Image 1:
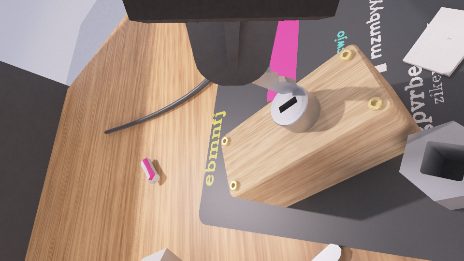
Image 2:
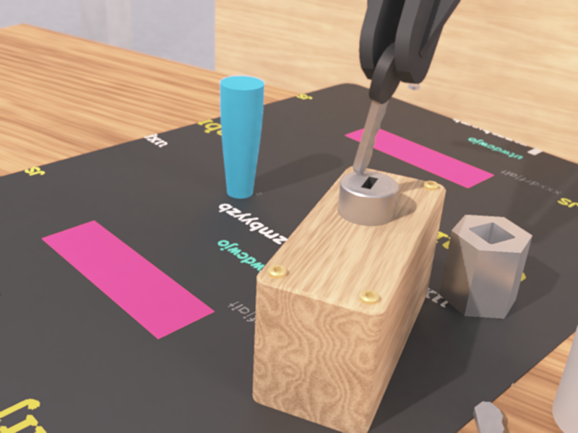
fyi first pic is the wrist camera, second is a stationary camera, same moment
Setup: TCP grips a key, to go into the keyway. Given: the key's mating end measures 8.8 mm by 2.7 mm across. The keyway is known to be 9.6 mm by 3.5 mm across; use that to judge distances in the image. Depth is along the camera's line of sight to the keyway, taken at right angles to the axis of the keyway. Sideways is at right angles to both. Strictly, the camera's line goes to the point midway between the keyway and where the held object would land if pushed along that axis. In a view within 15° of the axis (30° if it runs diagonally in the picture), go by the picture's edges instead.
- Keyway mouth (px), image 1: (287,104)
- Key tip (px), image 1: (293,88)
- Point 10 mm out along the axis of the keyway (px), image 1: (274,96)
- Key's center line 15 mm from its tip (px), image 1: (273,80)
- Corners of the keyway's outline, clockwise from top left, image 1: (278,107), (295,95), (297,101), (280,113)
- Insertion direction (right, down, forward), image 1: [0.70, 0.29, 0.65]
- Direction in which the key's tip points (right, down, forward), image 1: [0.69, 0.12, 0.71]
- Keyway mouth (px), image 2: (369,182)
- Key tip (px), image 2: (359,172)
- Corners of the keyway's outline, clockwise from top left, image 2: (368,176), (378,178), (370,189), (360,187)
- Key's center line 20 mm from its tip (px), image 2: (374,122)
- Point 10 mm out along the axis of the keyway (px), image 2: (372,156)
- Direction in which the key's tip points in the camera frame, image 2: [-0.20, 0.80, 0.57]
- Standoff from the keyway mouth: 1 mm
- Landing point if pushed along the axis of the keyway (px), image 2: (359,173)
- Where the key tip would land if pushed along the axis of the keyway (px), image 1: (293,89)
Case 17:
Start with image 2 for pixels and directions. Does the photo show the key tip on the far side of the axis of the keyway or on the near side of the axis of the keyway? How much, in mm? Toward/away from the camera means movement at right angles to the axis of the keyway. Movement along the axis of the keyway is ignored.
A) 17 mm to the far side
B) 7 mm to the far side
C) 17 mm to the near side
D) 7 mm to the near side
B
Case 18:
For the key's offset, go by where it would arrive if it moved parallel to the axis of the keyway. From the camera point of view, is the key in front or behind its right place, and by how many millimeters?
Behind, 7 mm
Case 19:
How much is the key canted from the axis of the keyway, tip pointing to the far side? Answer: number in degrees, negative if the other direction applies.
5
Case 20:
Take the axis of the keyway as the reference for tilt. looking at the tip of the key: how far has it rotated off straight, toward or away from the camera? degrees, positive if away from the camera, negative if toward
+5°
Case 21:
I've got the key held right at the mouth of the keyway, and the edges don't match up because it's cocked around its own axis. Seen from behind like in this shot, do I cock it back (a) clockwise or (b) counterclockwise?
b
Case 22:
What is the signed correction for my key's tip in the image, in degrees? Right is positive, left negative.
9°
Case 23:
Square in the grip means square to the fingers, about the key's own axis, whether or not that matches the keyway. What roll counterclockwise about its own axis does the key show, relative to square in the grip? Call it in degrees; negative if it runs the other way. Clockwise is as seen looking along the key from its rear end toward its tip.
-1
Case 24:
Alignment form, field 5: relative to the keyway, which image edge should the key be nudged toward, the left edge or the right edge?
Right edge
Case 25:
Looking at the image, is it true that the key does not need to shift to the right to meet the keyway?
No
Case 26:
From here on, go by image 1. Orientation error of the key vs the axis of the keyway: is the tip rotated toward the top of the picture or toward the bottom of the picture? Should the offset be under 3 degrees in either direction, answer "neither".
Up
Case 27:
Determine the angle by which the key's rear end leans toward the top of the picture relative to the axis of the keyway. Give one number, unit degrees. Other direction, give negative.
-7
